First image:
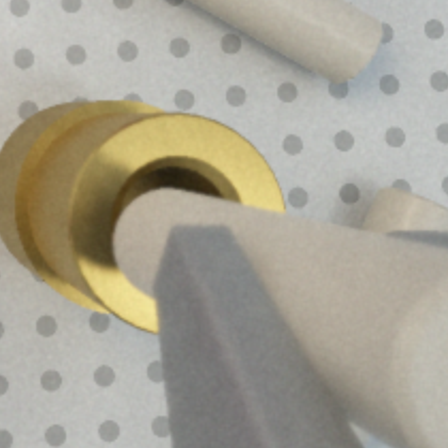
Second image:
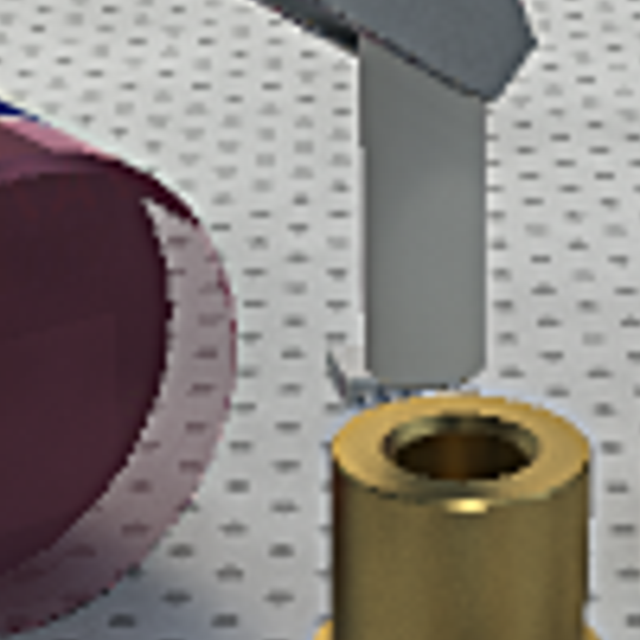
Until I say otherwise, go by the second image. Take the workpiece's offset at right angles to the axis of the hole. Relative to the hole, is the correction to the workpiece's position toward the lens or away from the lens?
Toward the lens

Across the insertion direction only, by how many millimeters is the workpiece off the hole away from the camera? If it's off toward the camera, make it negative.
+2.2 mm

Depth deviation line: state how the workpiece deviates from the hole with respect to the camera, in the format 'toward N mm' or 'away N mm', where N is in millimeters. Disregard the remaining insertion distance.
away 2.2 mm

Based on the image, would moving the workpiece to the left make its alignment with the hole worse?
Yes

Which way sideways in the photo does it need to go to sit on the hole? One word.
right

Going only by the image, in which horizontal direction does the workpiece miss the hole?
Leftward

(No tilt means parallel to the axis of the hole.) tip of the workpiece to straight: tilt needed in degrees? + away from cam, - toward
+2°
